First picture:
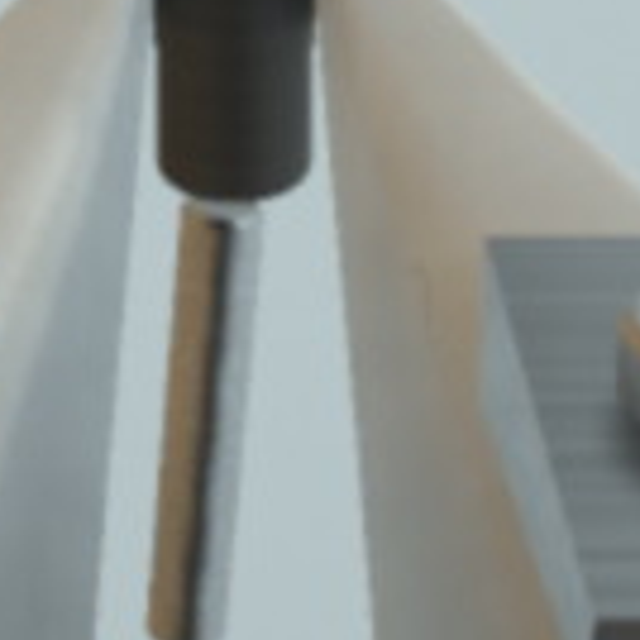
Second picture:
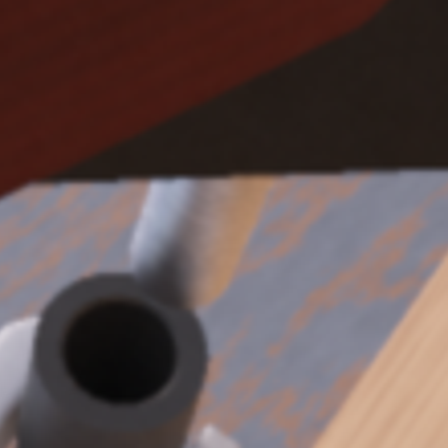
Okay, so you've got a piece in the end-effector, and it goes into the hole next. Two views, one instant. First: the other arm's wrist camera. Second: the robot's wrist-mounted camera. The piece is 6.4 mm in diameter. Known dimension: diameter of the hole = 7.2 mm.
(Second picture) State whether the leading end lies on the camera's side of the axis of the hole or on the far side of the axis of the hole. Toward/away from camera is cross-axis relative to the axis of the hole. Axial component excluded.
far side
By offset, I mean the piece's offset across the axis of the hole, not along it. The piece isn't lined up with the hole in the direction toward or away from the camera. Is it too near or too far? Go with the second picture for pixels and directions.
Too far
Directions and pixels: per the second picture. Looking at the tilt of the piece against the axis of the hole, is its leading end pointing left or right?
left
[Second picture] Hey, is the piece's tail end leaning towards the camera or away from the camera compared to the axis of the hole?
towards
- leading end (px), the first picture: (223, 202)
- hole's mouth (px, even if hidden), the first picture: (234, 161)
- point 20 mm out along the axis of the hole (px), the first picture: (234, 390)
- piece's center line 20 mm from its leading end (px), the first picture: (202, 437)
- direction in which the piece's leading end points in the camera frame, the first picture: [0.08, -0.95, -0.31]
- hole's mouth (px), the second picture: (121, 351)
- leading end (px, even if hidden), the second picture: (180, 262)
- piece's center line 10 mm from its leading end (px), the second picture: (201, 209)
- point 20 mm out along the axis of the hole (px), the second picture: (155, 205)
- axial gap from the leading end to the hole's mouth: 6 mm
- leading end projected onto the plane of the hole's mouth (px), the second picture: (169, 306)
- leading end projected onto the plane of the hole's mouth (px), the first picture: (223, 129)
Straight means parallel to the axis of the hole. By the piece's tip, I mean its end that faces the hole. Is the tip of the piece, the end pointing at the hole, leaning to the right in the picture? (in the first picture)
Yes
